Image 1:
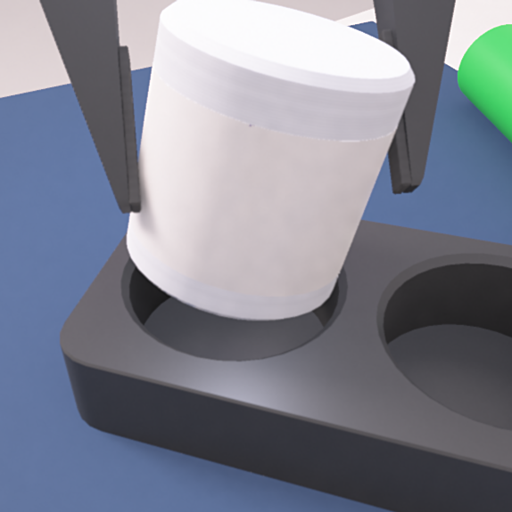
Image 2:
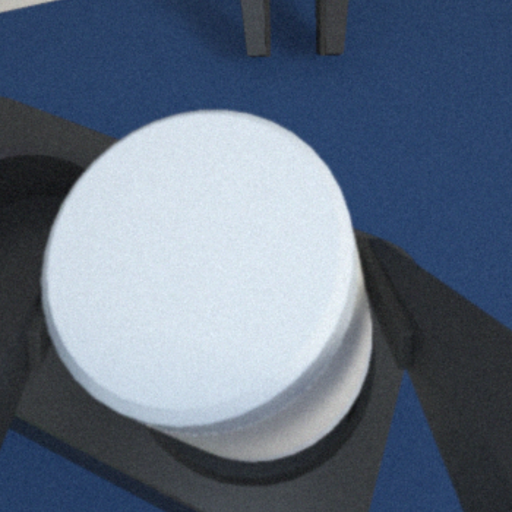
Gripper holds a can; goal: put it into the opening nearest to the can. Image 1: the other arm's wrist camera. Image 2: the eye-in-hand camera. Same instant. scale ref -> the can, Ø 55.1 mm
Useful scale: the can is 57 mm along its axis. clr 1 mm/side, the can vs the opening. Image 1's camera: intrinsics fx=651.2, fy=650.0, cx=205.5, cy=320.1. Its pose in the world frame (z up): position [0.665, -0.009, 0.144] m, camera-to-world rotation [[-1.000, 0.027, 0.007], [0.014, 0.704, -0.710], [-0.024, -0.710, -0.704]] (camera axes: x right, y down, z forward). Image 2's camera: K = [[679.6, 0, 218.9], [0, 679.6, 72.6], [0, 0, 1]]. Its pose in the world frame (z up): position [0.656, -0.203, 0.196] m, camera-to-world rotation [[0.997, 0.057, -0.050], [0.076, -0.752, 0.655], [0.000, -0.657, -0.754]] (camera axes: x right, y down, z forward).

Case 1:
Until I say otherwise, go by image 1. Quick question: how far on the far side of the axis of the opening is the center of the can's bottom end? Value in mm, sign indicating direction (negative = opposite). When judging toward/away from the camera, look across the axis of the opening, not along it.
-0.8

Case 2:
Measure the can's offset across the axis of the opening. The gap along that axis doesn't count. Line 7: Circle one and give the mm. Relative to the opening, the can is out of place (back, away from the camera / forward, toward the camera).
Forward, toward the camera, 0.8 mm

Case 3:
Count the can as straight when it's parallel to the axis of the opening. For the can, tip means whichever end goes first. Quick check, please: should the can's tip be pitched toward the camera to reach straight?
No

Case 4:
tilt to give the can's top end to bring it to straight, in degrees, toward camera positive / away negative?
+7.9°

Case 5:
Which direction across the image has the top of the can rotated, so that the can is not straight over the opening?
Right
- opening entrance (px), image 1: (233, 277)
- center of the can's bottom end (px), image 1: (230, 259)
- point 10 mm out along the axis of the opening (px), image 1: (233, 248)
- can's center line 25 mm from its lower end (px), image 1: (253, 173)
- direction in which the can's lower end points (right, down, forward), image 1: [-0.20, 0.78, 0.59]
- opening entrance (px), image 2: (248, 342)
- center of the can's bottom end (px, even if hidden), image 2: (253, 329)
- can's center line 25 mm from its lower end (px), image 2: (230, 298)
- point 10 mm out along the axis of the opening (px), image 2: (250, 327)
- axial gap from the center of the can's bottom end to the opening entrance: 6.8 mm
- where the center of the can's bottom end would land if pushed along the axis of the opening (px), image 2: (252, 339)
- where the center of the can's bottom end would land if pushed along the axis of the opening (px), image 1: (230, 279)

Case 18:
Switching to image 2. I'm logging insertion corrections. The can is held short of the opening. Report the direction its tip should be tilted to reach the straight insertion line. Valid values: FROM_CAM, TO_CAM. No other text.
TO_CAM

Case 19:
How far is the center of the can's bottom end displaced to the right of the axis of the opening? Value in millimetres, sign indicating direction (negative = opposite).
0.8

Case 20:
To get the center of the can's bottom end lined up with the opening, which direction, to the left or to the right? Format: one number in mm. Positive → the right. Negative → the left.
-0.8
